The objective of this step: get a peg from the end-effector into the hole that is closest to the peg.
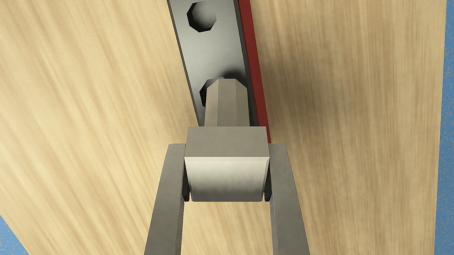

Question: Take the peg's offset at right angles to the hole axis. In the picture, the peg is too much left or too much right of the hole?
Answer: Too much right
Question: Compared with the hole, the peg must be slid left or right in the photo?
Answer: Left
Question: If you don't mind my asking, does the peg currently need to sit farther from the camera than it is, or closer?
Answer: farther
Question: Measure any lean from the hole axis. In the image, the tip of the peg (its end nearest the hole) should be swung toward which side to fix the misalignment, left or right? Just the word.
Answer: right
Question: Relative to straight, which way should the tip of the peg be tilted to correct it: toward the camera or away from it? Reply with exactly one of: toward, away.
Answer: away
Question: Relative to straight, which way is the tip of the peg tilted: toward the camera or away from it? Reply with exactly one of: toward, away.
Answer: toward
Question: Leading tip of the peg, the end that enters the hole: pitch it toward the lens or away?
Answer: Away
